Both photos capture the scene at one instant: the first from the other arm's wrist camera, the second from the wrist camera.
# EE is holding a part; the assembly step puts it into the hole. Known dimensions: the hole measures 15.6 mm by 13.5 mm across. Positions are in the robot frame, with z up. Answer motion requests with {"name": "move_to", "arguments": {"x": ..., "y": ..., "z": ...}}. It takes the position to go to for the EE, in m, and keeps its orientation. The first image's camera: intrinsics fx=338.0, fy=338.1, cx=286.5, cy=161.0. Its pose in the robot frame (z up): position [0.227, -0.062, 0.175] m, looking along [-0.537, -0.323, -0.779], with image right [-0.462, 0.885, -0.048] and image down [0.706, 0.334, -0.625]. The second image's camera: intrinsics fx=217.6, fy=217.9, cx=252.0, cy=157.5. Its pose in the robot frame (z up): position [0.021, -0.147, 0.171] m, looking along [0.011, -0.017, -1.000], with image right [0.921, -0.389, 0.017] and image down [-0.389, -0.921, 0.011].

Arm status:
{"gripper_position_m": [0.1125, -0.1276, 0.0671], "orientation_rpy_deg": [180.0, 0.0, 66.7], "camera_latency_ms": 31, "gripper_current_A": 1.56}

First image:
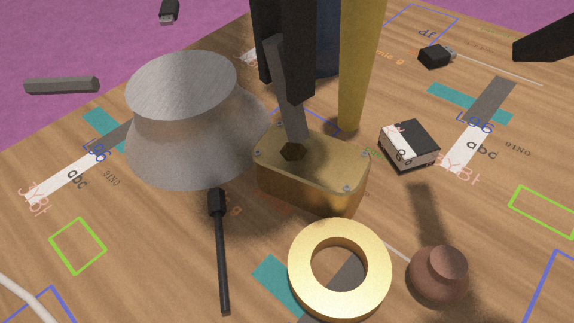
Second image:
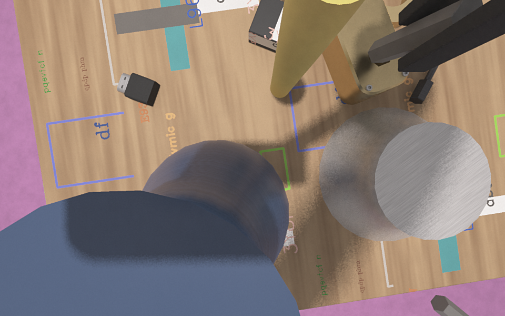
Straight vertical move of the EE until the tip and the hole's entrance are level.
{"name": "move_to", "arguments": {"x": 0.1125, "y": -0.1276, "z": 0.0605}}
